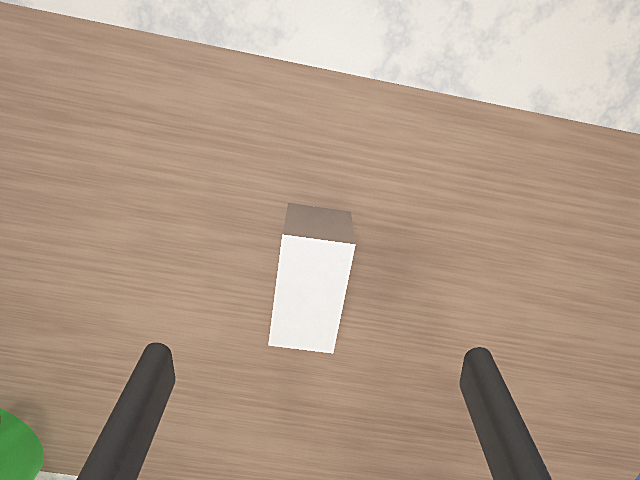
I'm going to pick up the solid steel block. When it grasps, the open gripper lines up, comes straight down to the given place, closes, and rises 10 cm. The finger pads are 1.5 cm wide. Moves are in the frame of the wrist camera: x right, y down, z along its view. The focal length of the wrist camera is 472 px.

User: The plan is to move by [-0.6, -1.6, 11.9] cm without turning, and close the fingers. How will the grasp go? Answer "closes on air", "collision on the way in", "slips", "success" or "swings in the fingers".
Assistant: success

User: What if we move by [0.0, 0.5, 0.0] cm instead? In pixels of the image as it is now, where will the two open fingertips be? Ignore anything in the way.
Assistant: [174, 384] and [461, 388]

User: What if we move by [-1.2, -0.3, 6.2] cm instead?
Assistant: [193, 312] and [380, 315]

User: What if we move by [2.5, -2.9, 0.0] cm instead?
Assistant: [277, 246] and [563, 250]

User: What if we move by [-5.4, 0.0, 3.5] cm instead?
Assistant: [39, 335] and [260, 339]
